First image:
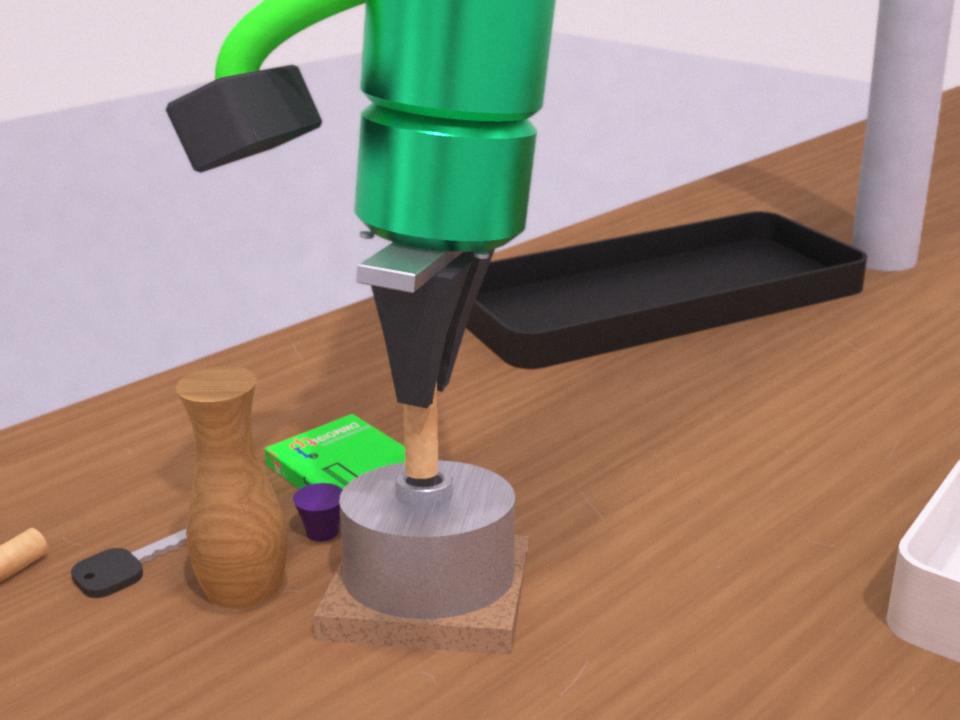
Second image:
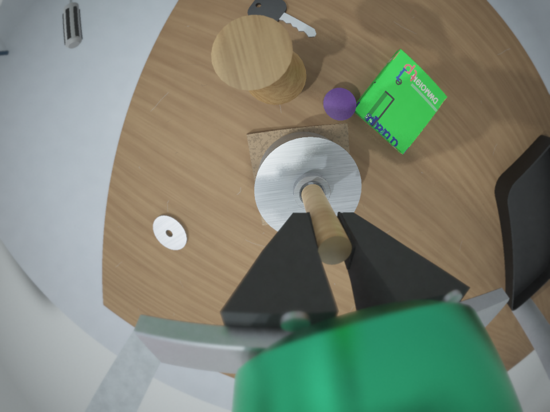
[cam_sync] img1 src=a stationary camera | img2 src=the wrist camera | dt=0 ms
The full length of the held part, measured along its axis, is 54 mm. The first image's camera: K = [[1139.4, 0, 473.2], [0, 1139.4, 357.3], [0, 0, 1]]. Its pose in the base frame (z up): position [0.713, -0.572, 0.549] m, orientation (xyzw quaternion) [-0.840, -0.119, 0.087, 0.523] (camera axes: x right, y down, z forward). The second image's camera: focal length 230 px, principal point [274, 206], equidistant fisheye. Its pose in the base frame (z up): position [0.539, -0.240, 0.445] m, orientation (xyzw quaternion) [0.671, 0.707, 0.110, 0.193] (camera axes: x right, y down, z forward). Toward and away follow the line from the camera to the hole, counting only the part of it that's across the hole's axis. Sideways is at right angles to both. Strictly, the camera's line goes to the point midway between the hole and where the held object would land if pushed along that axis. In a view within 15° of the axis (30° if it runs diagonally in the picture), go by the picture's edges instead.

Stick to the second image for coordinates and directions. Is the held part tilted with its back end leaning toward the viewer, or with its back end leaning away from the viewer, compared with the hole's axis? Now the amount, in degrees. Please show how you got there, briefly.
If it were straight, the held part would be seen about 23° from end-on
It's seen about 23° from end-on
Its back end leans 23 - 23 = 0°
Final answer: 0 degrees
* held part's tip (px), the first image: [421, 471]
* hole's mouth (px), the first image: [424, 478]
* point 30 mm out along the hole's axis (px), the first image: [422, 402]
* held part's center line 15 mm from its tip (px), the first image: [421, 434]
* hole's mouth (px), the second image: [312, 193]
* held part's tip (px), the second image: [312, 194]
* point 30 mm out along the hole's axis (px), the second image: [322, 217]
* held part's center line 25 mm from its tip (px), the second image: [320, 214]
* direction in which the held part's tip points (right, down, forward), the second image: [0.00, -0.40, 0.92]
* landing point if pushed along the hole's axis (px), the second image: [311, 192]
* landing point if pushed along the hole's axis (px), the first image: [421, 478]
